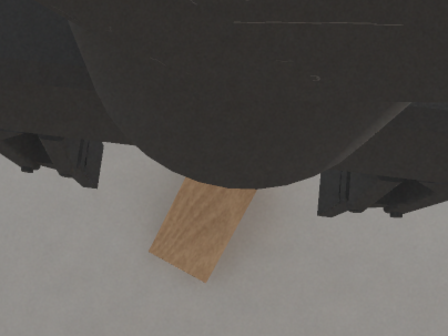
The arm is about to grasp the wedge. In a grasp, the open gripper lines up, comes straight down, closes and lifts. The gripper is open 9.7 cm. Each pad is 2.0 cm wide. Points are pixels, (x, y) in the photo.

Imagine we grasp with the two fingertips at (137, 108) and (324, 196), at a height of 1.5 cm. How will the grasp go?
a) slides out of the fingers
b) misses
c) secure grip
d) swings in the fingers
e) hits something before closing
c
